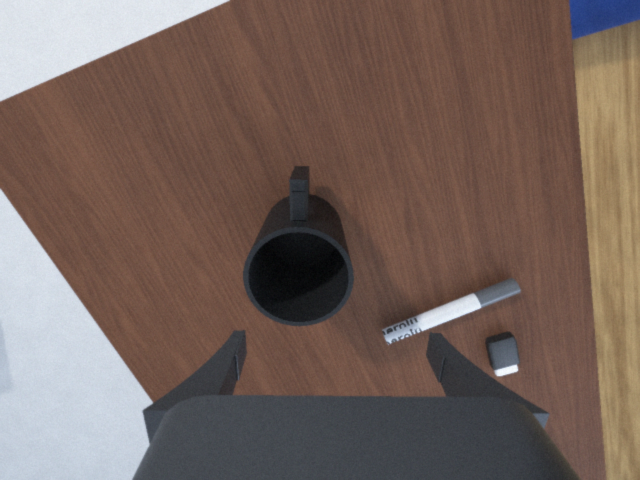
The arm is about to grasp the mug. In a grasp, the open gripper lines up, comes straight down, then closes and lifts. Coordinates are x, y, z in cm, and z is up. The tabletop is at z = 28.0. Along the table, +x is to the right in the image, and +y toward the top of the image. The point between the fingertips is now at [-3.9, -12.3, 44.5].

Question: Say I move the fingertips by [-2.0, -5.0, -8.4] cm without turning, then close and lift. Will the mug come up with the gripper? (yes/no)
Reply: no

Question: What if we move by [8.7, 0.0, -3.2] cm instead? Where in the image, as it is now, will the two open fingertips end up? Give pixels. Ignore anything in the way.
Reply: [408, 304] and [559, 306]

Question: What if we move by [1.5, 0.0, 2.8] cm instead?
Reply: [269, 386] and [485, 388]

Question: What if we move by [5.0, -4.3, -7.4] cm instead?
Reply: [338, 325] and [456, 326]

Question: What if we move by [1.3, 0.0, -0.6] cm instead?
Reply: [275, 333] and [449, 335]
